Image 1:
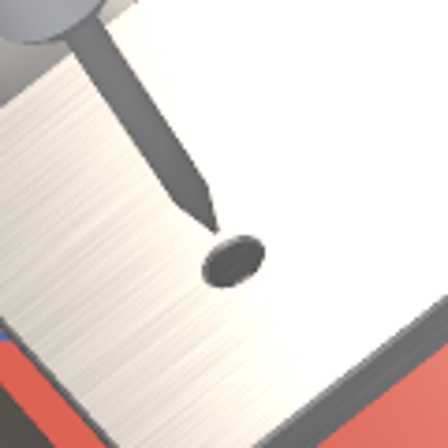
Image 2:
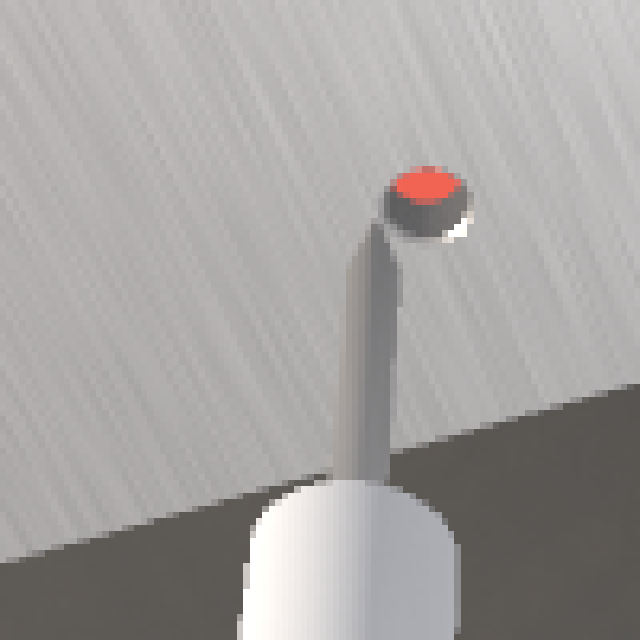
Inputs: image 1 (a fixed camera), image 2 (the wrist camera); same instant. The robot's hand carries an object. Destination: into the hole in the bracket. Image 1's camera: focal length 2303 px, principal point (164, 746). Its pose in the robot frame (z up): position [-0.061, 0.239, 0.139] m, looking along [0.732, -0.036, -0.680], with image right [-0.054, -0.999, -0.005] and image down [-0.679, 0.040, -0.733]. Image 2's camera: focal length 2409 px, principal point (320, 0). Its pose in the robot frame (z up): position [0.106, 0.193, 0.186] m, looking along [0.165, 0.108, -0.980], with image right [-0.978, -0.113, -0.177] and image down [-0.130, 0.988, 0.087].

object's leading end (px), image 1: (217, 232)
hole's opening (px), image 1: (233, 261)
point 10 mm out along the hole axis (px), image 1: (191, 186)
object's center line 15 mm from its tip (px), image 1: (139, 116)
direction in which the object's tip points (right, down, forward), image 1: [0.47, 0.52, 0.71]
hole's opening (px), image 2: (427, 206)
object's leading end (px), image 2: (376, 222)
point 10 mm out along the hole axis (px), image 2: (430, 297)
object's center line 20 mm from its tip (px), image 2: (362, 434)
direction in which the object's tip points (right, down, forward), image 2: [0.06, -0.56, 0.82]
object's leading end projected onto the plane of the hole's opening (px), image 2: (376, 212)
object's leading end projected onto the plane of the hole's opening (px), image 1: (221, 240)

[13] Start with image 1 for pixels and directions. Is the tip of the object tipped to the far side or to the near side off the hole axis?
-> near side

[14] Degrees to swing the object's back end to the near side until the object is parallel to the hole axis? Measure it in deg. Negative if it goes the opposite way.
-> 3

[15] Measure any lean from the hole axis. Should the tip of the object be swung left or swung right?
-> It should be swung left.

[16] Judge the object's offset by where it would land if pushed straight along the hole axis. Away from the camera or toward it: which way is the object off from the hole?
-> away

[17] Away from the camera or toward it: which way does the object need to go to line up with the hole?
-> toward
